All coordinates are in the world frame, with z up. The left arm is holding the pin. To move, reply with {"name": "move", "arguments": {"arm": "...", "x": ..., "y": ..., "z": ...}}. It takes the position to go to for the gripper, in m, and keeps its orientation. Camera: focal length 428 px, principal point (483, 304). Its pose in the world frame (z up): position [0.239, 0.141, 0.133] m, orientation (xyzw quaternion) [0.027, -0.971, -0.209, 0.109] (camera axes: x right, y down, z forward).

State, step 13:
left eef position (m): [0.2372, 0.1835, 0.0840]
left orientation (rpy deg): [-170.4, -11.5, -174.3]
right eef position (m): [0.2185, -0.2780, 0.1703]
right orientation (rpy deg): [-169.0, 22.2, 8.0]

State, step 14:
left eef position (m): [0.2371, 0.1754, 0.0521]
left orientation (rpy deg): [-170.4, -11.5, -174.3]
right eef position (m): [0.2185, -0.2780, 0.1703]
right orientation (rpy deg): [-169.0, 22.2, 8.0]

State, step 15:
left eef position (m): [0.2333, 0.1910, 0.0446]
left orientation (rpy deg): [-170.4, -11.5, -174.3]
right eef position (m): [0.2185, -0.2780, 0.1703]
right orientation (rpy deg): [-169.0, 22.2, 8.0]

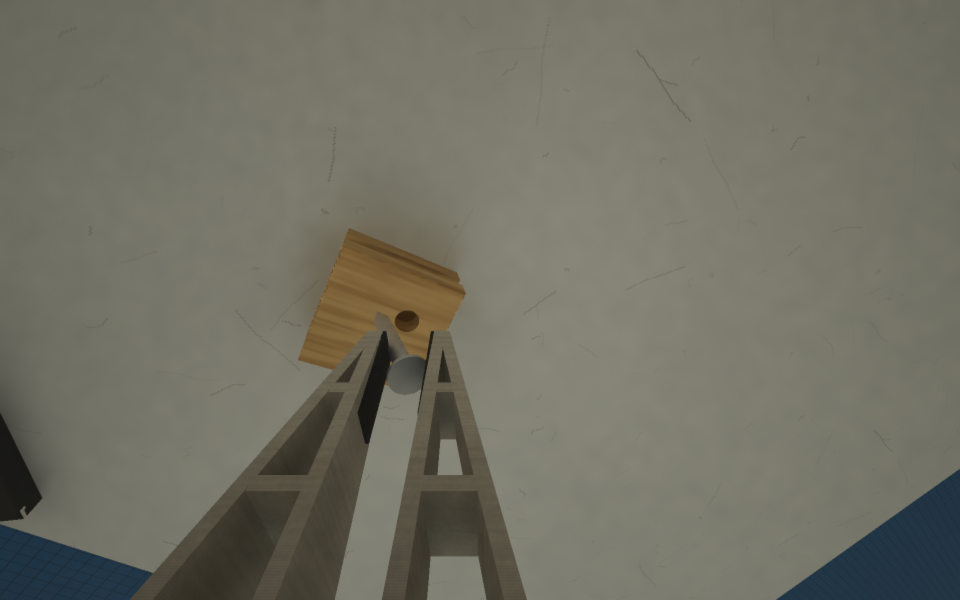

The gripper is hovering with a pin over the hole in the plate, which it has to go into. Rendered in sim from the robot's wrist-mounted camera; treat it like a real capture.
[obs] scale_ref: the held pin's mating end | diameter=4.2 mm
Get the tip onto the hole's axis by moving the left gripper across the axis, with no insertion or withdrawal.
{"name": "move", "arguments": {"arm": "left", "x": 0.2249, "y": 0.1954, "z": 0.0446}}
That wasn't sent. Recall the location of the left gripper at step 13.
[0.2372, 0.1835, 0.0840]
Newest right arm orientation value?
[-169.0, 22.2, 8.0]
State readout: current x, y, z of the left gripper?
[0.2333, 0.1910, 0.0446]
